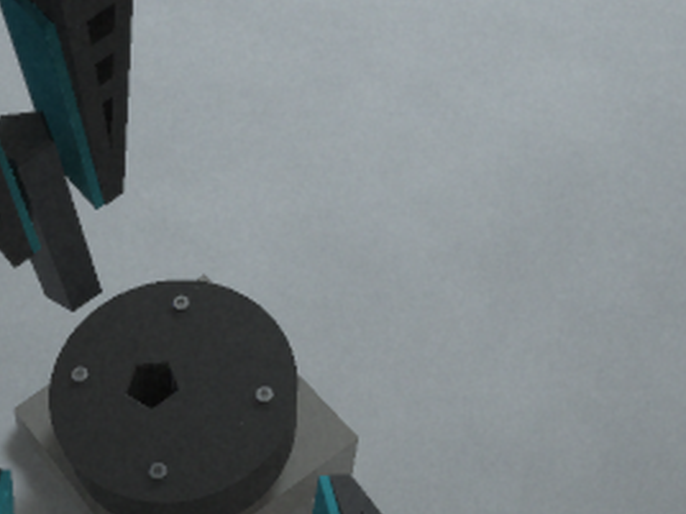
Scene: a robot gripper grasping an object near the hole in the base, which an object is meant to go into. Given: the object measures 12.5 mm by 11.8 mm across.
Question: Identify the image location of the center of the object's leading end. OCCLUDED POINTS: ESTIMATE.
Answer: (74, 288)
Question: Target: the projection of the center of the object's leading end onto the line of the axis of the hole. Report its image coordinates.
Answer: (126, 295)
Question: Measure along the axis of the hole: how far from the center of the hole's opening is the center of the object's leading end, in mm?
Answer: 39 mm
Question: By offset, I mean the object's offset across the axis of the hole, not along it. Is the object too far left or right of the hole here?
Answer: left
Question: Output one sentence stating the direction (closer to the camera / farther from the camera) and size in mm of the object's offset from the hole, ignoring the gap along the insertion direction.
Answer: The object is 6 mm farther from the camera.
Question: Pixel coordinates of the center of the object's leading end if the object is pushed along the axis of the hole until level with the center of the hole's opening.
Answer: (107, 377)
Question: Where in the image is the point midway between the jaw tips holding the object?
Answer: (46, 204)
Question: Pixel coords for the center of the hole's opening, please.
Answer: (151, 384)
